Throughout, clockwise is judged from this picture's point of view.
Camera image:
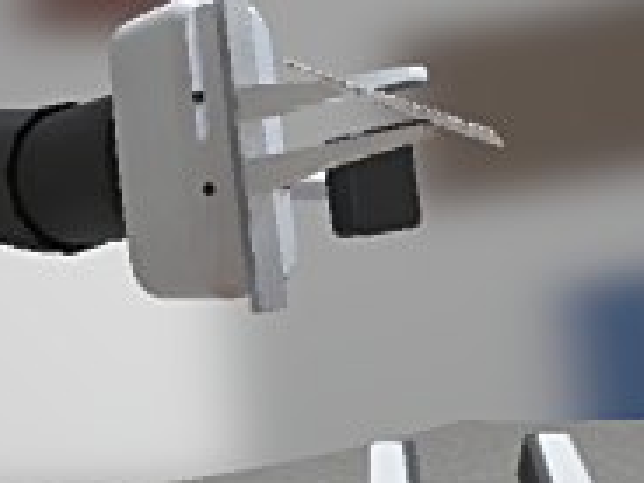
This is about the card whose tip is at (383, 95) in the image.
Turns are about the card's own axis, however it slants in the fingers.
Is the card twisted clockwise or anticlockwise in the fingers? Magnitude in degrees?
28° clockwise
